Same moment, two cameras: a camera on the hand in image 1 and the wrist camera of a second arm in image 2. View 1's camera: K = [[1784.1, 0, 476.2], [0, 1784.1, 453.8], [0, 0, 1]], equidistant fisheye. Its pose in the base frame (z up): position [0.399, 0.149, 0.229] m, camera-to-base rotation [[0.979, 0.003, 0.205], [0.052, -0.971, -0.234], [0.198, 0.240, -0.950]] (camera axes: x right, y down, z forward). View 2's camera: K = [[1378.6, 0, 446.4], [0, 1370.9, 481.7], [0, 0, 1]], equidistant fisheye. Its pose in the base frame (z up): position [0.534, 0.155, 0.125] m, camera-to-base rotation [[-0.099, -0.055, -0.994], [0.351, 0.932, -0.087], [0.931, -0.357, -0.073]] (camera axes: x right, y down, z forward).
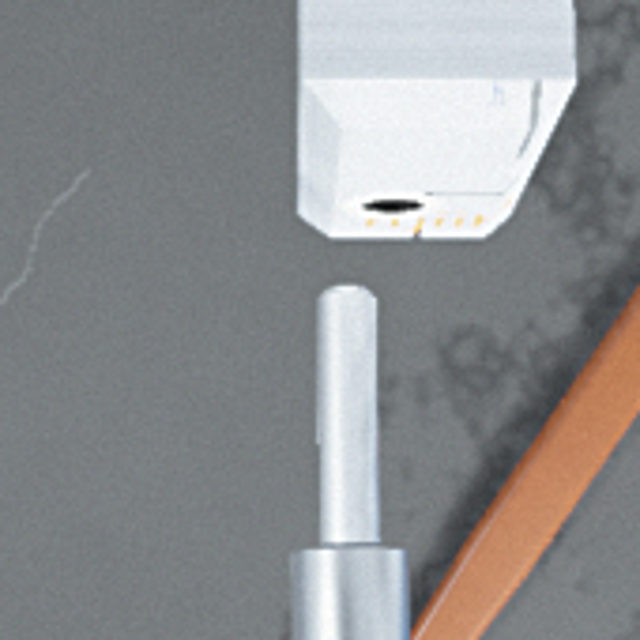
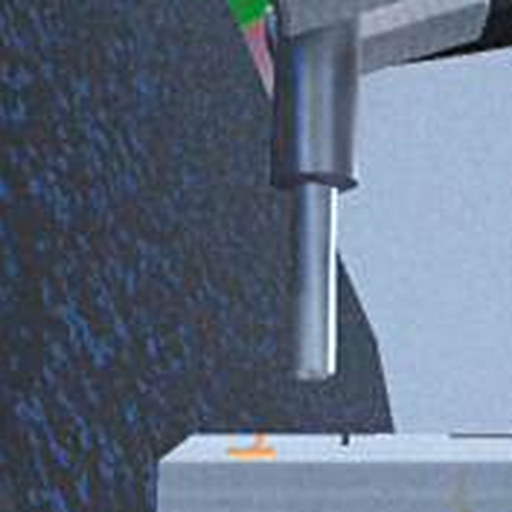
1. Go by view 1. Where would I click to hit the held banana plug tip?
x=346, y=290

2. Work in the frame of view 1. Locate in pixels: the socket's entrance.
x=392, y=205

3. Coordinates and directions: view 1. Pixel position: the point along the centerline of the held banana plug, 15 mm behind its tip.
x=349, y=508

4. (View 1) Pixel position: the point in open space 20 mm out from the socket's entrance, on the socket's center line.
x=396, y=493

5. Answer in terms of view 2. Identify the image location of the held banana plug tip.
x=311, y=379

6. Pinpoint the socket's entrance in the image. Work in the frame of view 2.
x=312, y=442

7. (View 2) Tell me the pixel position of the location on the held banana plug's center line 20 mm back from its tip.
x=314, y=162

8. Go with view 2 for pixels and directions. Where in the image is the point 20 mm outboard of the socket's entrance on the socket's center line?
x=315, y=216

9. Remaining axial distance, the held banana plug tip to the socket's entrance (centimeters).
0.59 cm

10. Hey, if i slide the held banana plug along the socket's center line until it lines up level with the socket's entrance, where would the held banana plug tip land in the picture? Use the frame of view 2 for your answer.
x=310, y=445

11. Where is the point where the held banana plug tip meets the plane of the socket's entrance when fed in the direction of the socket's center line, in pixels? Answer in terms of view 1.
x=346, y=207
